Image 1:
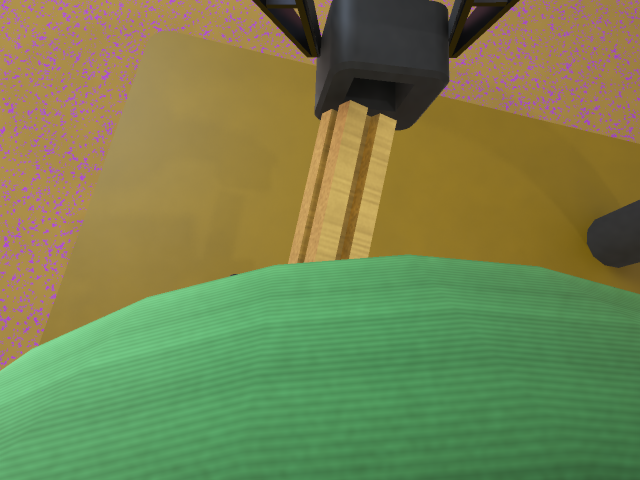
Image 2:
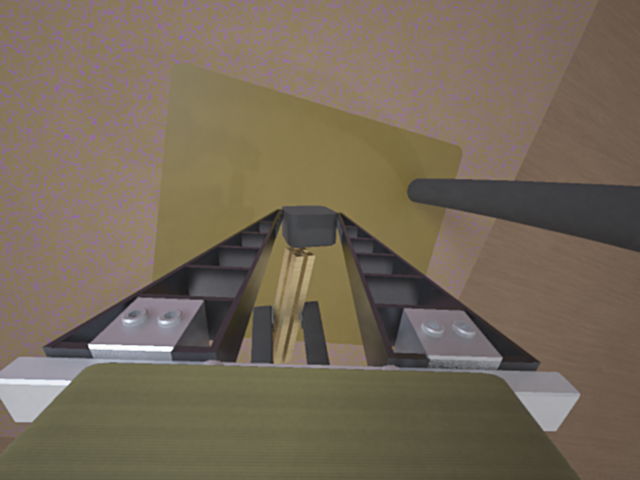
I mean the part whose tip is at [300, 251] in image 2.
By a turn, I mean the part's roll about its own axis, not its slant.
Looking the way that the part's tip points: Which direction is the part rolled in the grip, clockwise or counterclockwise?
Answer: Clockwise
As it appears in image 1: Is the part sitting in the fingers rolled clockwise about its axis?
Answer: Yes
